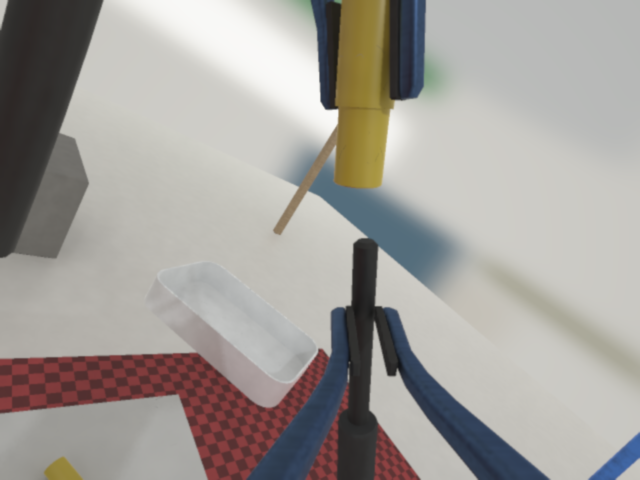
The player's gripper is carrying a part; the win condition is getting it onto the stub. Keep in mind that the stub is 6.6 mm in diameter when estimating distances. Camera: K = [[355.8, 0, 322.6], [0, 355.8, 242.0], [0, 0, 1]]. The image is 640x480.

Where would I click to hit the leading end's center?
(357, 183)
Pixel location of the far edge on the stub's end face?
(365, 237)
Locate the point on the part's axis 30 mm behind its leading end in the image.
(369, 48)
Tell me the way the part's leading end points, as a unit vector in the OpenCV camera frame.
[-0.05, 0.93, 0.36]
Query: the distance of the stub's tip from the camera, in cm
9.3 cm
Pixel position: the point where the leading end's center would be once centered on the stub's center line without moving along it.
(368, 184)
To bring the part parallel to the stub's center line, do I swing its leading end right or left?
right
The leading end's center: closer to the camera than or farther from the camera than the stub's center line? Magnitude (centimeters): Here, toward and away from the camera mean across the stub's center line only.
farther, 0.2 cm
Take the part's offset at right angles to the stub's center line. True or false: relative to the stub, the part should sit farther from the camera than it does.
False
